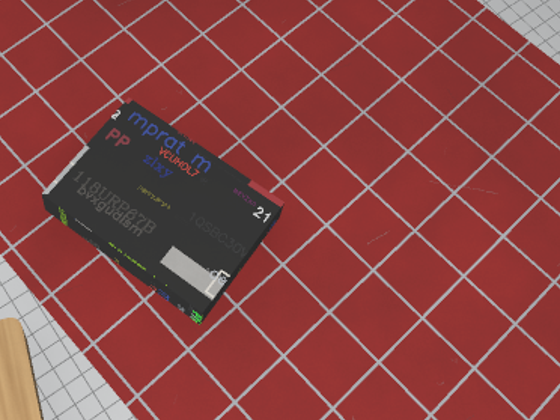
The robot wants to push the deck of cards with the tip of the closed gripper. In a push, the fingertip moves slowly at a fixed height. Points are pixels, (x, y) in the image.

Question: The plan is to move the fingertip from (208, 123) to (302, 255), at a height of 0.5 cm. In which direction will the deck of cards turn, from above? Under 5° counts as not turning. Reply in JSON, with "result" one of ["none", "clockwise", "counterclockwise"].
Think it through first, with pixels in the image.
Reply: In the image, it goes mostly down.
The center of mass is at (162, 206).
The push's line passes right of the center of mass.
Pushing down, right of the center of mass, turns it clockwise.
Answer: {"result": "clockwise"}
